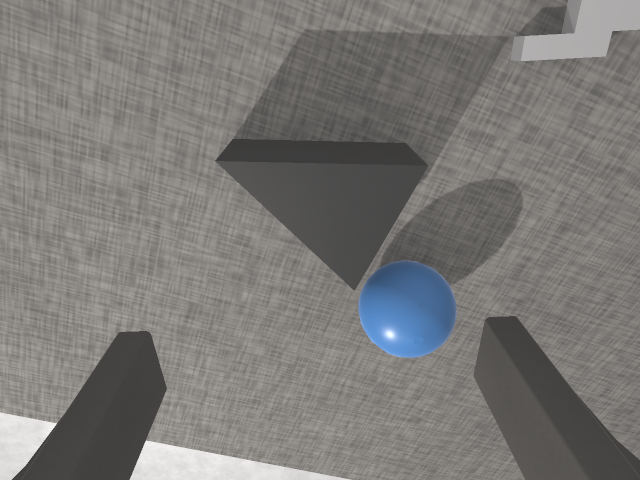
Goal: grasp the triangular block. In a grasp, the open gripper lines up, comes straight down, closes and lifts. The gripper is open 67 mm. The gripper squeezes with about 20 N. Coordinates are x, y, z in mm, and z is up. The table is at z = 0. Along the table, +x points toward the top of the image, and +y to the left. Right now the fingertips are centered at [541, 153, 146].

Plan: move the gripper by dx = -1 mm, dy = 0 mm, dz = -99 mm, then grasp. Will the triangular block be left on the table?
Yes.

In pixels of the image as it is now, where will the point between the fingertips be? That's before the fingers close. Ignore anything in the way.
[312, 196]

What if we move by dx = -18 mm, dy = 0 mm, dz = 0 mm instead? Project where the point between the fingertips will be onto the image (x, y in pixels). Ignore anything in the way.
[319, 414]

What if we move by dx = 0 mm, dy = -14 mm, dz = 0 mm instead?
[386, 353]

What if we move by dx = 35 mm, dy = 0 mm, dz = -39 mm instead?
[315, 144]

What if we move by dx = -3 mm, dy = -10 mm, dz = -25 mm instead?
[355, 296]

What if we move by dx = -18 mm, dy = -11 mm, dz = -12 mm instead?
[359, 372]

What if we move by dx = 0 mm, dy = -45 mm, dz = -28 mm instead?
[479, 280]
